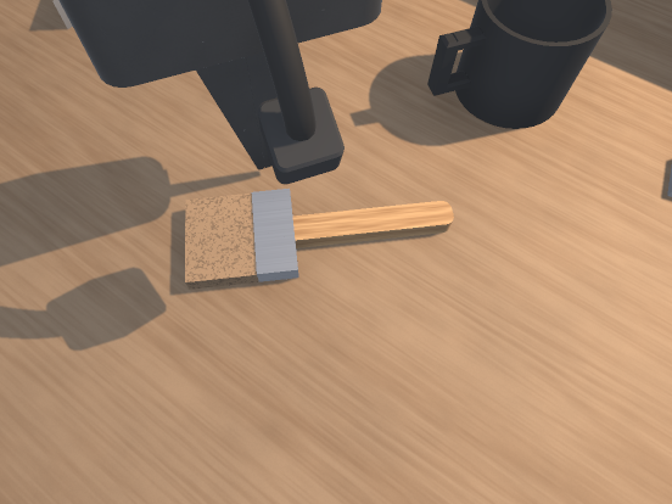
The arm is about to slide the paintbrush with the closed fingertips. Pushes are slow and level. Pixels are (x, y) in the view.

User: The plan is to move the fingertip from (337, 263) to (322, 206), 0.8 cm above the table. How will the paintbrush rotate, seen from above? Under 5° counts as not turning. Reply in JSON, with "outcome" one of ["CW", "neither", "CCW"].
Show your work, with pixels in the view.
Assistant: In the view, it goes mostly up.
The center of mass is at (287, 232).
The push's line passes right of the center of mass.
Pushing up, right of the center of mass, turns it counterclockwise.
Answer: {"outcome": "CCW"}
